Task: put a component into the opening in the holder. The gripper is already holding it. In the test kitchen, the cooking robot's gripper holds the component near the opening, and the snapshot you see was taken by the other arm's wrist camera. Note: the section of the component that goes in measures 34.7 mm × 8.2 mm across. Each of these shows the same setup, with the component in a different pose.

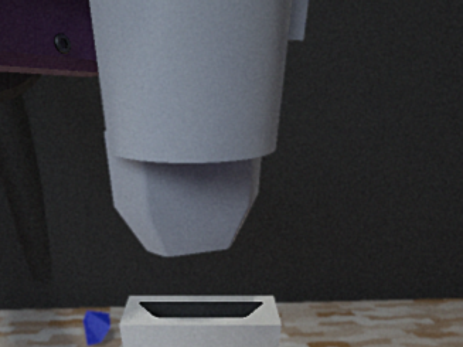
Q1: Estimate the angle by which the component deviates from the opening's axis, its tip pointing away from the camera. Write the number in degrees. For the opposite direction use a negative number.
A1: 1.2
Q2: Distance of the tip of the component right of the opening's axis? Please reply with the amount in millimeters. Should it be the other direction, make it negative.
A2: -1.2
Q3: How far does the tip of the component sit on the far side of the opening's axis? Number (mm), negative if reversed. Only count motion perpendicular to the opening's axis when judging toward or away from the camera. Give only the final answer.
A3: -1.7
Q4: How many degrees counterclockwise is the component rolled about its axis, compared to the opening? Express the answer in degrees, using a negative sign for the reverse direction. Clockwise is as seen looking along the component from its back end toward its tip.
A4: 20.0

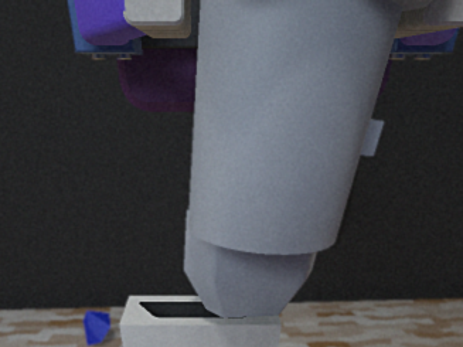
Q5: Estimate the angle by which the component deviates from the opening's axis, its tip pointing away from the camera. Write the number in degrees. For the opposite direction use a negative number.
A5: -0.4
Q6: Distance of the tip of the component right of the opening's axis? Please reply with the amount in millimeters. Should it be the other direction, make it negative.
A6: 12.9
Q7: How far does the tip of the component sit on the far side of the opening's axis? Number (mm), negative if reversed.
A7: -2.0
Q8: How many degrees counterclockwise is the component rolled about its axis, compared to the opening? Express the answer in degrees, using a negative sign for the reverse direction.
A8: 12.4

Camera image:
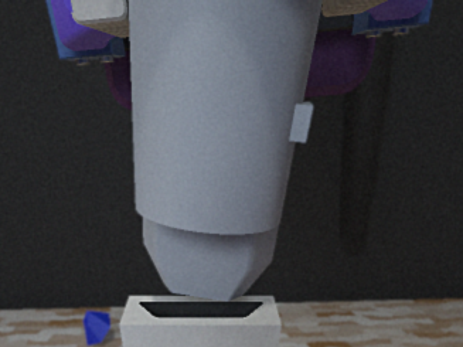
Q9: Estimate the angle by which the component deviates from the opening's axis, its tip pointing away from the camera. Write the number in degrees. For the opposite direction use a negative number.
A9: 0.5
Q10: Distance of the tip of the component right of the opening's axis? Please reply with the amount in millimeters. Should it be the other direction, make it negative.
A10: 0.2
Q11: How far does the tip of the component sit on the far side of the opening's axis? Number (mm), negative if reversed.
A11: 3.0
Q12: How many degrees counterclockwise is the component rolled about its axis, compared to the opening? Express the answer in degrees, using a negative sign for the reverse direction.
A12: -10.0

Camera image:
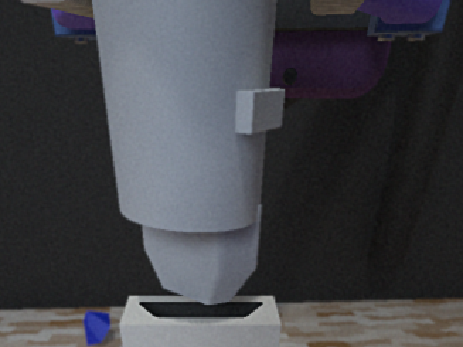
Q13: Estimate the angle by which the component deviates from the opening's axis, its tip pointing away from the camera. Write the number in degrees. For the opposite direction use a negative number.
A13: 0.5
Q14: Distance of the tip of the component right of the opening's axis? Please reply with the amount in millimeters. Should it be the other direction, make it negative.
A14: -2.7
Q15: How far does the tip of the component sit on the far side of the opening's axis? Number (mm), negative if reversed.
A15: 1.4
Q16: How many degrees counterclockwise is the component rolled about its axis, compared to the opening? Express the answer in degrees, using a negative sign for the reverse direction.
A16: -36.4

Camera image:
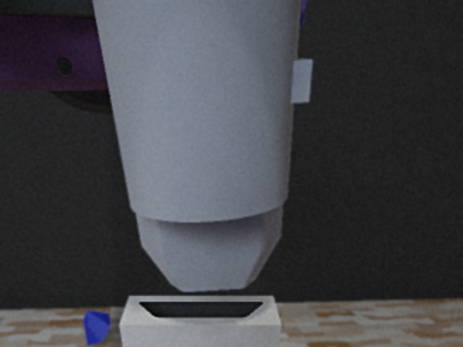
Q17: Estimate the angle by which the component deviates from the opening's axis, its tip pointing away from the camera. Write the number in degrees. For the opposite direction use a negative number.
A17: 2.4
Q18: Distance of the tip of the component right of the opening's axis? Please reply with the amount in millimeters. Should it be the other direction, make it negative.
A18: 3.4
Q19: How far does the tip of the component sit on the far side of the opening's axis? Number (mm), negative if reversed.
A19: -1.1
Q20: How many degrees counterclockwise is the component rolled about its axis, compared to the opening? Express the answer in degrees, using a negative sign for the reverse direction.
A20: 1.1

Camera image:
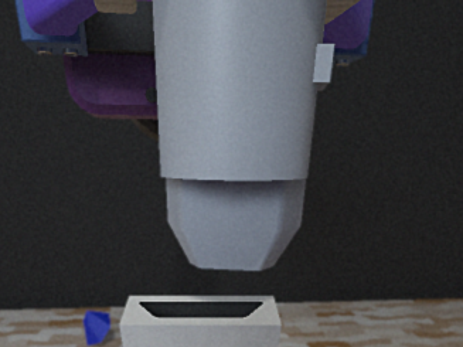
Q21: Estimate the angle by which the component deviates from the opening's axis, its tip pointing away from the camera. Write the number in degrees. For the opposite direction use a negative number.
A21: -9.0
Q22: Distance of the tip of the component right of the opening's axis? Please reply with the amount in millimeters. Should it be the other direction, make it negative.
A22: 7.7
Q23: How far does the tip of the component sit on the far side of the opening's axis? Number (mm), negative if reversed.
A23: 4.1
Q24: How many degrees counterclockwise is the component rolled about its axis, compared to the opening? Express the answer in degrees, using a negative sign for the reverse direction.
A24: -8.9

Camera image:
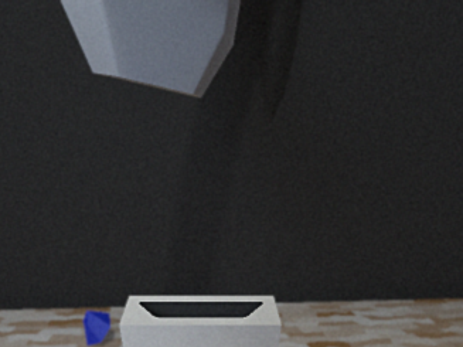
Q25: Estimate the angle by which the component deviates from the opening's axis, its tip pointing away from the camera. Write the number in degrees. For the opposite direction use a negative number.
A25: -5.4
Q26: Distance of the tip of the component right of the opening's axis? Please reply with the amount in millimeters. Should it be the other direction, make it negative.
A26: -8.6
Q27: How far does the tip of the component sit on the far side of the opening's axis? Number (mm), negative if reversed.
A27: 1.7
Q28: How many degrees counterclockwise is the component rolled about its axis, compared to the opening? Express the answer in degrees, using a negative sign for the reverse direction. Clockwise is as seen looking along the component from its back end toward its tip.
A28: 23.9

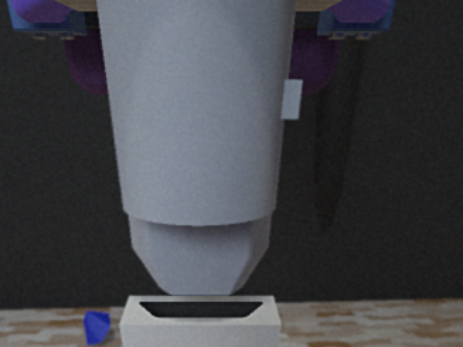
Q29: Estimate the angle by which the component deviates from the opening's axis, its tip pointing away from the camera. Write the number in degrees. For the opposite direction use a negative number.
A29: 0.0
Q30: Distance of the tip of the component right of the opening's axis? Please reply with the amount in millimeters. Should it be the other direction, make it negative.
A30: 0.0
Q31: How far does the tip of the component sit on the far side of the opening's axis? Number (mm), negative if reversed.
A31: 0.0
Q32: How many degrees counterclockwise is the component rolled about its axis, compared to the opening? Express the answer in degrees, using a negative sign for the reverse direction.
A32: 0.0
